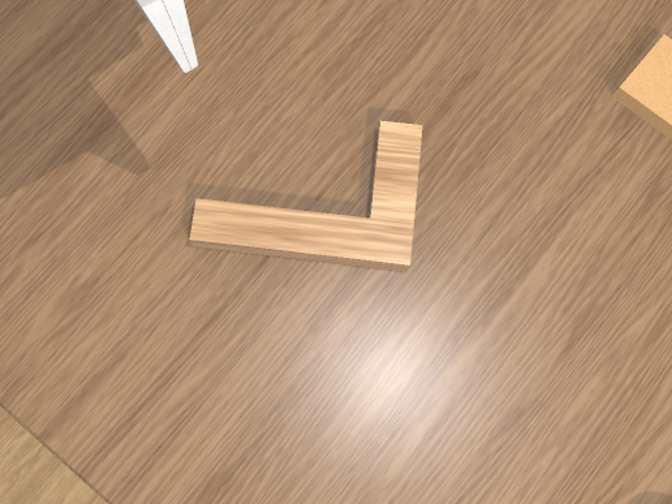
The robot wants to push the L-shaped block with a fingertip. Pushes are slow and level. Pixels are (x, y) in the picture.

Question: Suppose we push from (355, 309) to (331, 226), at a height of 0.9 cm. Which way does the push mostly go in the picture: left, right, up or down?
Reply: up

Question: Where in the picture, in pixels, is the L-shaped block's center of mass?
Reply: (332, 215)

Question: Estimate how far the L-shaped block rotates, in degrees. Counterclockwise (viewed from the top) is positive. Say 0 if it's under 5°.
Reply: 0
